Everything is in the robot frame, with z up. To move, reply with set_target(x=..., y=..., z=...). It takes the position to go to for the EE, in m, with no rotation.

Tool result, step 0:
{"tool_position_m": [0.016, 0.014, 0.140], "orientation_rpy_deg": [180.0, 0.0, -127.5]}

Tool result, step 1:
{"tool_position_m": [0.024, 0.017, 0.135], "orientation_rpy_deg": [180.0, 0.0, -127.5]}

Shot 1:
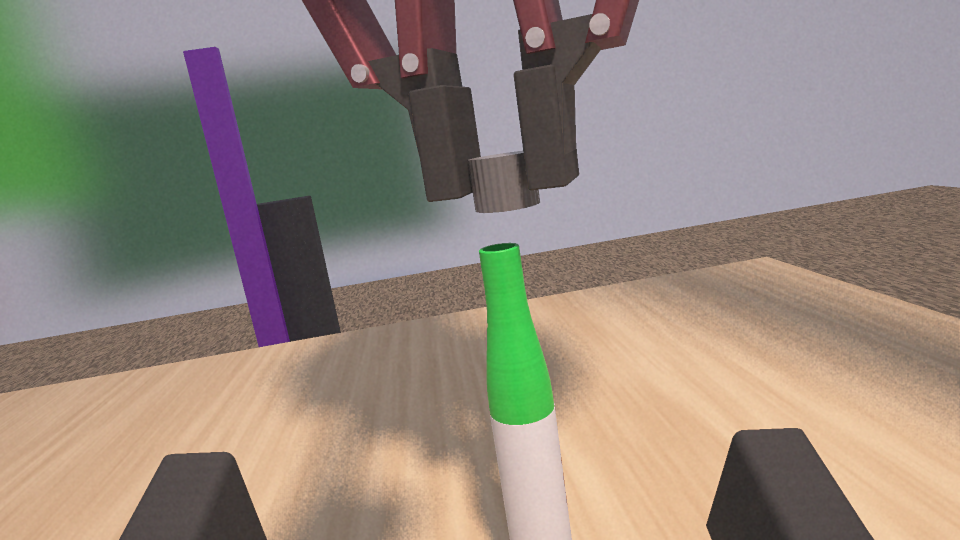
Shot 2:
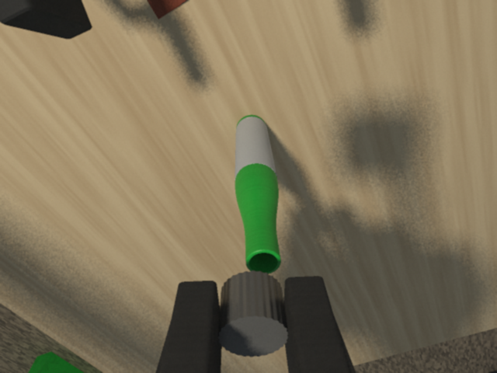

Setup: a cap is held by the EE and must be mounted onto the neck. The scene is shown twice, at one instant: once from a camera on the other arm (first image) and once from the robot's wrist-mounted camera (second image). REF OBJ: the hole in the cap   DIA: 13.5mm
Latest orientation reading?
[180.0, 0.0, -127.5]
